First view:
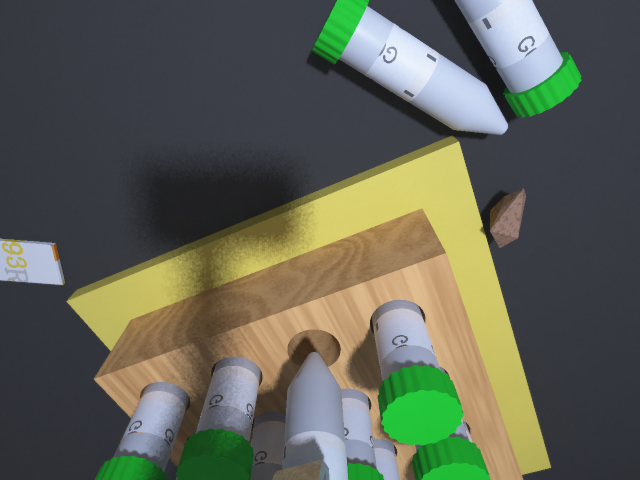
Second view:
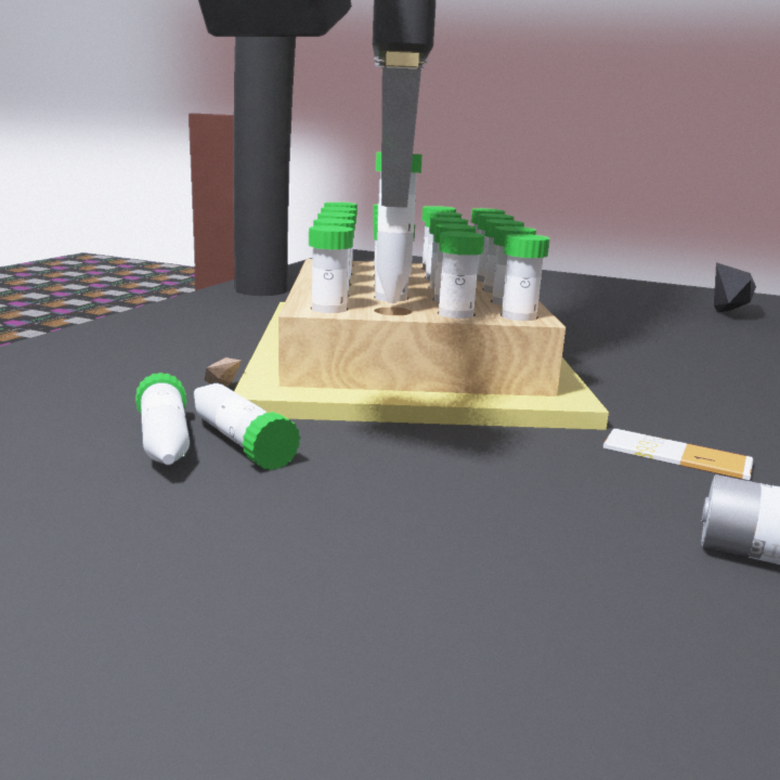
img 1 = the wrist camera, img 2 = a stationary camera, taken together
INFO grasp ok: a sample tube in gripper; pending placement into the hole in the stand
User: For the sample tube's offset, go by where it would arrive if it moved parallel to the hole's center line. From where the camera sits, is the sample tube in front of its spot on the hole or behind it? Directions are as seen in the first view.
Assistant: in front
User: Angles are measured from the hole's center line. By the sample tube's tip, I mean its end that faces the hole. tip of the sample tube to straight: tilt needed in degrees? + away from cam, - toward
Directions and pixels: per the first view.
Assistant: +2°
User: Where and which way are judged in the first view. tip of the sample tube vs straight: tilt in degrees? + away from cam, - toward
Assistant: -2°
